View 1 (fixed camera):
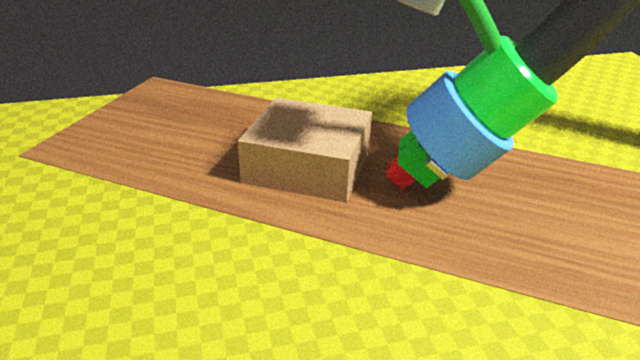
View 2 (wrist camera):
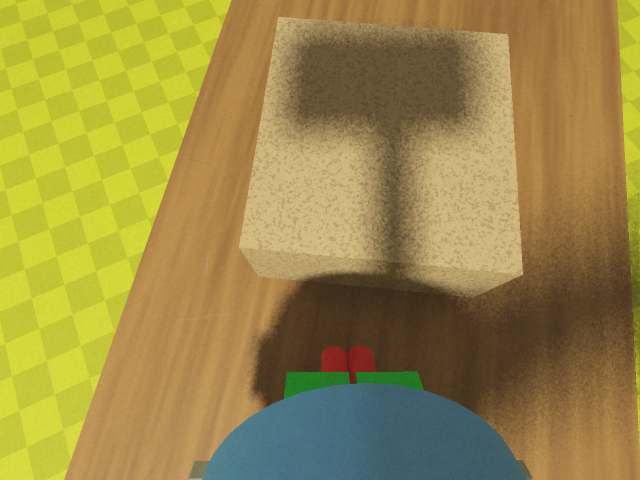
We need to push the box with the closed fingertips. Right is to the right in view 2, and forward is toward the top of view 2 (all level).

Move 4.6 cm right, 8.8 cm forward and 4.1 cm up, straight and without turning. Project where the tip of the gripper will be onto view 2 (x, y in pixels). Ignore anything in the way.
(476, 112)

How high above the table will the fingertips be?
4.8 cm

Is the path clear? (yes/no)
no
